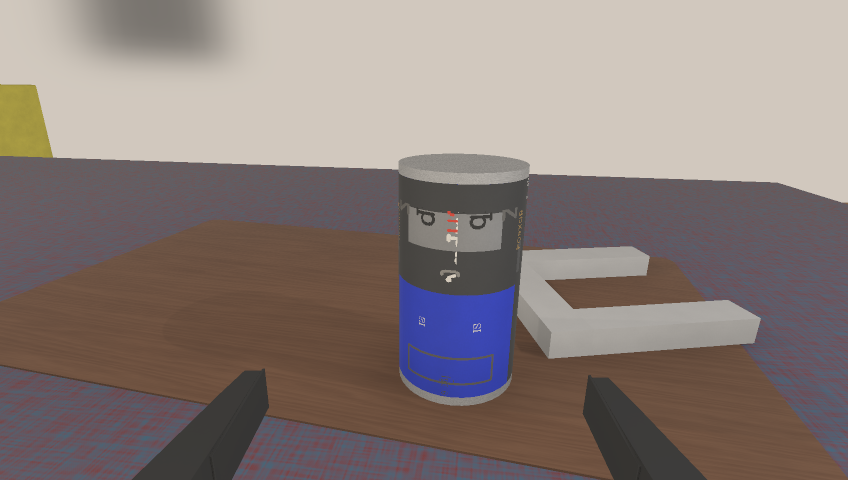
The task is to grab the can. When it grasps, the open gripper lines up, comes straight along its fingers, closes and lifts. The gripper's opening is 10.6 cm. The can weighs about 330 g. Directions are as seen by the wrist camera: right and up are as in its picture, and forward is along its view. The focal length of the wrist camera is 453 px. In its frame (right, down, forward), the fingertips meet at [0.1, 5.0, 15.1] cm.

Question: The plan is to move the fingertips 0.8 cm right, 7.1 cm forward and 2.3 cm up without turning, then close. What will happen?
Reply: A finger catches its edge, and pushes it aside.

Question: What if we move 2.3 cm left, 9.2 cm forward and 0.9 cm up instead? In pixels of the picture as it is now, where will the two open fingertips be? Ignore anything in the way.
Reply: [283, 314] and [480, 318]

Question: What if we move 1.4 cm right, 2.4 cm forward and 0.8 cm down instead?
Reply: [325, 388] and [600, 394]
